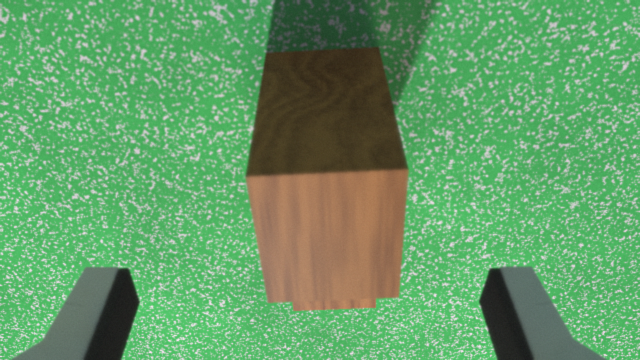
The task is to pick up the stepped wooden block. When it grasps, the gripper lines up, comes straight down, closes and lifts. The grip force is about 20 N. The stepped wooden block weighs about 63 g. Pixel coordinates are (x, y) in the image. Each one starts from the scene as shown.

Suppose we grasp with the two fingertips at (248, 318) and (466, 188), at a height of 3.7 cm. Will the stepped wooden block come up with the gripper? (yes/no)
no

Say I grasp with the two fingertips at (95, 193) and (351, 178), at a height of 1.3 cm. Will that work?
No

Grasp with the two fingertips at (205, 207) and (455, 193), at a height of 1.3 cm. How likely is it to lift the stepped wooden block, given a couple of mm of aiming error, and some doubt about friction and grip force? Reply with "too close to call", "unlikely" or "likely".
too close to call

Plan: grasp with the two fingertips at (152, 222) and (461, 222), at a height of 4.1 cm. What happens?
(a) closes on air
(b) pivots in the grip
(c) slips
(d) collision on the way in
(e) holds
e

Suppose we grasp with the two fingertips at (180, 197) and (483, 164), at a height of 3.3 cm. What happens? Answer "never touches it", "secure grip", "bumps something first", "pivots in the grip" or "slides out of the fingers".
secure grip

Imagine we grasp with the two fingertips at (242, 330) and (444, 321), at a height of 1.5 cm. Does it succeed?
No

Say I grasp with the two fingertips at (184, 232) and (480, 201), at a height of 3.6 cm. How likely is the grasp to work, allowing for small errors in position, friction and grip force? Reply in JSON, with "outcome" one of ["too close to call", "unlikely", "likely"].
{"outcome": "likely"}

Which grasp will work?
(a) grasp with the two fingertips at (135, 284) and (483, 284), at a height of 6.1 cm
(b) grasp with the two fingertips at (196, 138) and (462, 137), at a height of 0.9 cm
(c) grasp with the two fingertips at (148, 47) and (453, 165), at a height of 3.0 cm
(b)

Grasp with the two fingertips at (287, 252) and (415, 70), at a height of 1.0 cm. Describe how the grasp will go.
A finger hits the stepped wooden block on the way in.
